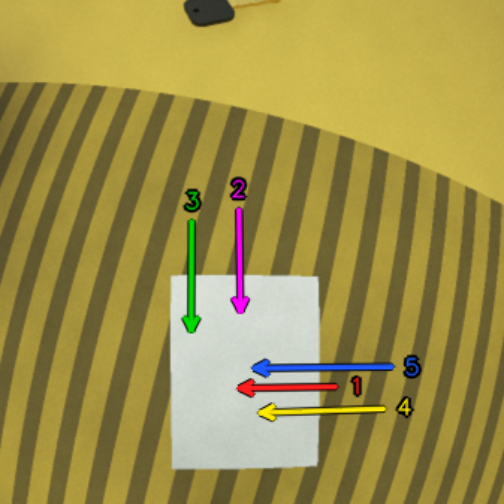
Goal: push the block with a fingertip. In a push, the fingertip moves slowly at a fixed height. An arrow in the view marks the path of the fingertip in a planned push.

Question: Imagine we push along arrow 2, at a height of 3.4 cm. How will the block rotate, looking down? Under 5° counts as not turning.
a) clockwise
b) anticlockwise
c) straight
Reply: c

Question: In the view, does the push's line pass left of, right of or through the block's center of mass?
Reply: Through it

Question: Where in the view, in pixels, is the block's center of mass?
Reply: (238, 369)

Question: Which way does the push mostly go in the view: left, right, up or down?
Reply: down

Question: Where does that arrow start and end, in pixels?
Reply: From (238, 209) to (240, 311)
